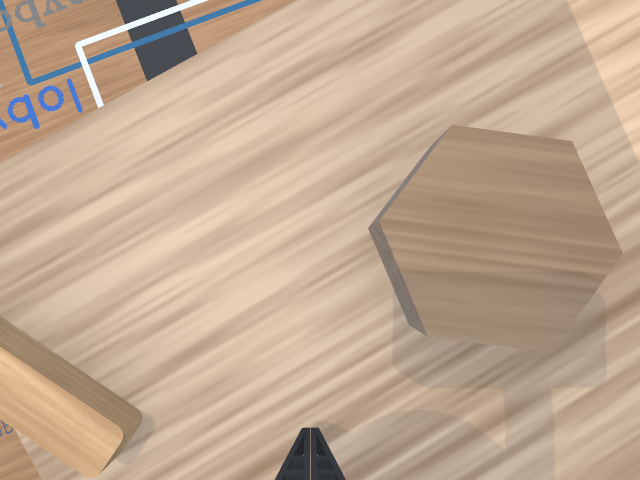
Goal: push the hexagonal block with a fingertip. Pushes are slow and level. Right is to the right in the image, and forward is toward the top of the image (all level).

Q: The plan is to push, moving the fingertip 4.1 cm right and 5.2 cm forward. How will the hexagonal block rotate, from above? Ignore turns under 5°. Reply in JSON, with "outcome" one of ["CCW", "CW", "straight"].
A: {"outcome": "straight"}

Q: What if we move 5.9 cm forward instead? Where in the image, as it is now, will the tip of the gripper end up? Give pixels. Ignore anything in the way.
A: (310, 265)

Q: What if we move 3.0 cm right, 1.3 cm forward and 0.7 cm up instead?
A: (402, 402)
